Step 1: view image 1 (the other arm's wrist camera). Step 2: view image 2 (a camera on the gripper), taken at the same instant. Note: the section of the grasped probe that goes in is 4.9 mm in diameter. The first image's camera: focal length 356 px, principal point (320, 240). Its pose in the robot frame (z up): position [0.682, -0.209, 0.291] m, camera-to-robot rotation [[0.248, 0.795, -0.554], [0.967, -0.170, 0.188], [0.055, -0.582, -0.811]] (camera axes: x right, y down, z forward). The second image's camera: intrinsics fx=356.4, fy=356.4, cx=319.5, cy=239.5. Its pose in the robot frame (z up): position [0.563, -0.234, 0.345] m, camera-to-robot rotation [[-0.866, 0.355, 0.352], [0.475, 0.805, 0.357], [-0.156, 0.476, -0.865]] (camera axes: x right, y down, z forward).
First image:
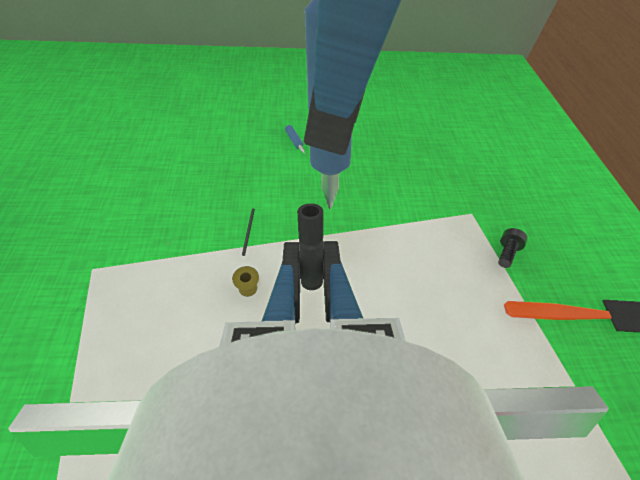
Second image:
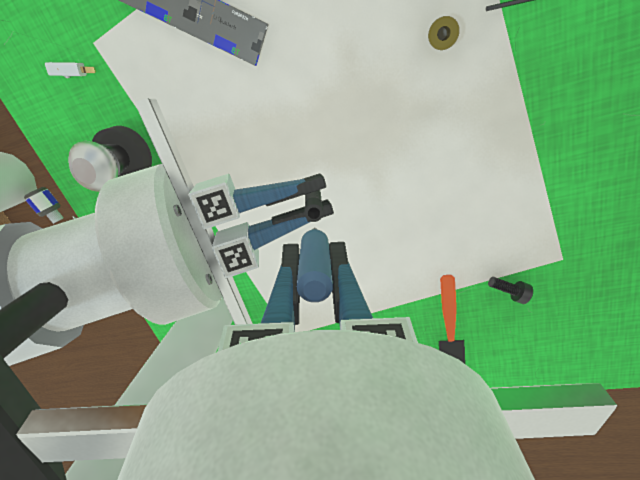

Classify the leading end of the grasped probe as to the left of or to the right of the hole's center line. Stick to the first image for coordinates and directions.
Right

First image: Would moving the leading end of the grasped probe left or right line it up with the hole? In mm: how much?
Left, 5.8 mm

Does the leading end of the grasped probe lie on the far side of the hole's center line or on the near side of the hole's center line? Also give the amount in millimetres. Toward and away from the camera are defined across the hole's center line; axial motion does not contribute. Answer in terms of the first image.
Near side, 1.1 mm
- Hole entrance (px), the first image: (310, 211)
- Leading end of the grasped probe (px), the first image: (330, 208)
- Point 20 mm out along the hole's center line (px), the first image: (309, 150)
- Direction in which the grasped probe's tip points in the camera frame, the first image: [0.01, 0.73, 0.69]
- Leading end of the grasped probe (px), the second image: (314, 228)
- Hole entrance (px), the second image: (313, 213)
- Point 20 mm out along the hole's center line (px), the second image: (314, 230)
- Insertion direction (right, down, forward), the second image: [-0.03, -0.39, 0.92]
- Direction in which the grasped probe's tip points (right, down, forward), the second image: [-0.01, -0.38, 0.93]
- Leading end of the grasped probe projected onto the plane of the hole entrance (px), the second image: (314, 226)
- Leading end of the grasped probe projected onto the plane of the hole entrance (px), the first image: (329, 213)
